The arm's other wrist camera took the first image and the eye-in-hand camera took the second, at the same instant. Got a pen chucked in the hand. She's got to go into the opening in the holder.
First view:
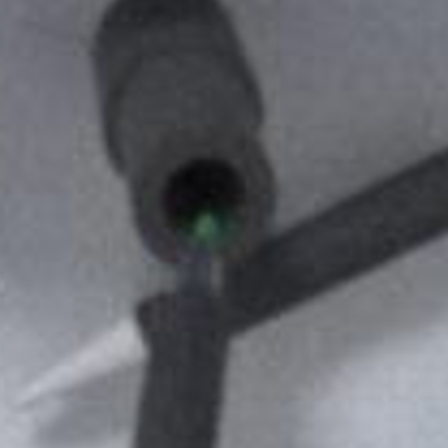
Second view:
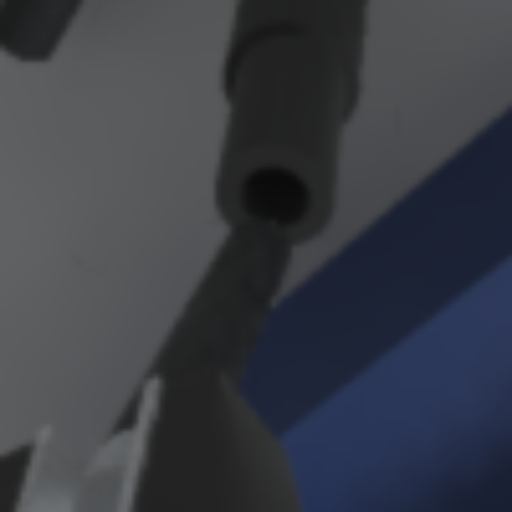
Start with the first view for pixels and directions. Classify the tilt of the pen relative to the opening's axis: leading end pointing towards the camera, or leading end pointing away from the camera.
Towards

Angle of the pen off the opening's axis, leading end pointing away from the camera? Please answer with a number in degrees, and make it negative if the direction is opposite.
-15

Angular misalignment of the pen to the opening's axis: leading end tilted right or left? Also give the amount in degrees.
14° right

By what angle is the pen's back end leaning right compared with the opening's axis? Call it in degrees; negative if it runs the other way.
-14

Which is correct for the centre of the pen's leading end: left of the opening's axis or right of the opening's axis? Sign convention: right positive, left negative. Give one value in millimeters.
-0.1

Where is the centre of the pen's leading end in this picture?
(207, 218)

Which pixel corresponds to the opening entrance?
(204, 201)

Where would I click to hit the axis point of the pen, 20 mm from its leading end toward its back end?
(188, 349)

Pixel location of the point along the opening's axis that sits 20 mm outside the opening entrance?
(222, 269)

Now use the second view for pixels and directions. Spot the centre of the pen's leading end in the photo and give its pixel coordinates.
(272, 221)

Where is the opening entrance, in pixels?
(274, 197)

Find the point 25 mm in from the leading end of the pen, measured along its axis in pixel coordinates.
(246, 273)

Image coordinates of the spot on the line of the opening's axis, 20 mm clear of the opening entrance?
(260, 289)

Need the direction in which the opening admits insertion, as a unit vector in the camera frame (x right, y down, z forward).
[-0.01, -0.67, 0.74]

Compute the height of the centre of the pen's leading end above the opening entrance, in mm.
5.6

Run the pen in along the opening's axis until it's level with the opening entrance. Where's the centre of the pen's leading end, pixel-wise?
(275, 197)

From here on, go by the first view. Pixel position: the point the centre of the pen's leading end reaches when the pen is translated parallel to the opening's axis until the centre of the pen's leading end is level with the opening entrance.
(202, 200)

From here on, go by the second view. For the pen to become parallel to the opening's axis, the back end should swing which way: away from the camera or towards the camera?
Away

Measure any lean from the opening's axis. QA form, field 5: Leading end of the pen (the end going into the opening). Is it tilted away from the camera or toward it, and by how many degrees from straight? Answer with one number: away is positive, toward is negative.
20°
